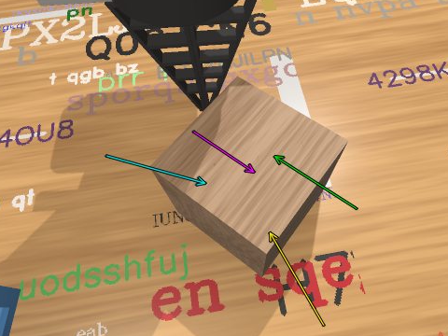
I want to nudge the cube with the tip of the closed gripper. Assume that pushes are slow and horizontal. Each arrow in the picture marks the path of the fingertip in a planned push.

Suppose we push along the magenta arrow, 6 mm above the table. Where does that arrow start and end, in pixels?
From (193, 131) to (253, 171)

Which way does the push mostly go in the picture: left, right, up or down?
right

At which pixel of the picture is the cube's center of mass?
(250, 182)

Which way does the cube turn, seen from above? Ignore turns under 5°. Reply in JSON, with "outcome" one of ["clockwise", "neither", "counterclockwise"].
{"outcome": "clockwise"}
